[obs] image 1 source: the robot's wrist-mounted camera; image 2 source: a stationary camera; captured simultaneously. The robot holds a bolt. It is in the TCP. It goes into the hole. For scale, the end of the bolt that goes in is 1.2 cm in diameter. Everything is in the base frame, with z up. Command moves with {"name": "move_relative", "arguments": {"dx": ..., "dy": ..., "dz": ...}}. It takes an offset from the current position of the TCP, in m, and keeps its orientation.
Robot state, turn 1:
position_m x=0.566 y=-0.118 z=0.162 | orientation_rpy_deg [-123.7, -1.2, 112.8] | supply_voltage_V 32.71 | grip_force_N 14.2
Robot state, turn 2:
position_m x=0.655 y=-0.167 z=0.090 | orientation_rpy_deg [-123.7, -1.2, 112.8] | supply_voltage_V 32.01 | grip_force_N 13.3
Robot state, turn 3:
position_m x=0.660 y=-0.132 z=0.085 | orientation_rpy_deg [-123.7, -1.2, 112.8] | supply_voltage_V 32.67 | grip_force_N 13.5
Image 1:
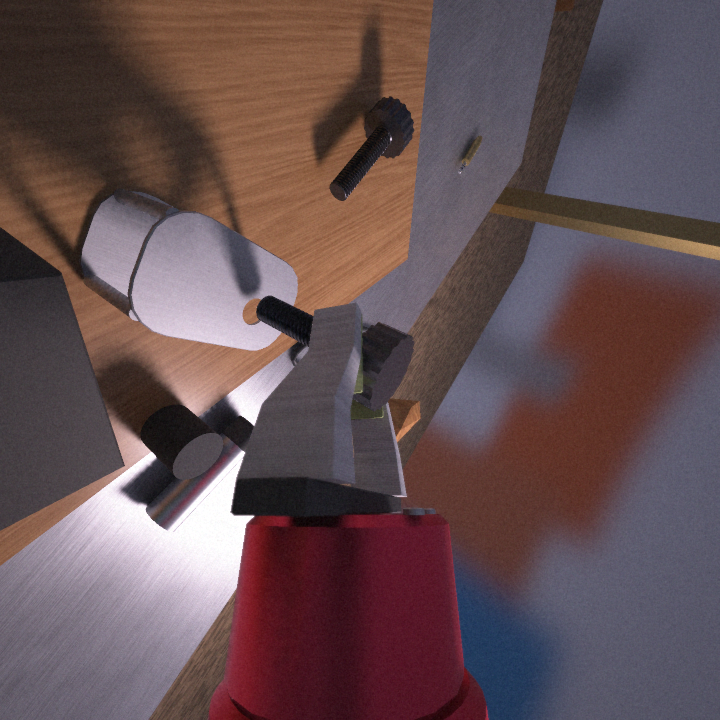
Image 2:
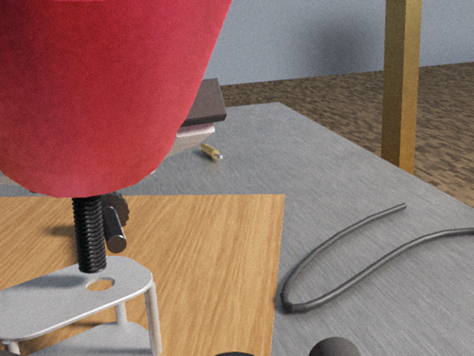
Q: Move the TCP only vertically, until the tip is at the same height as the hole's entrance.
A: {"name": "move_relative", "arguments": {"dx": 0.000, "dy": 0.000, "dz": -0.006}}

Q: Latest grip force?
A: 13.5 N

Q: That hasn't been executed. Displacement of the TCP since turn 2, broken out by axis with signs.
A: x=0.005 y=0.035 z=-0.005
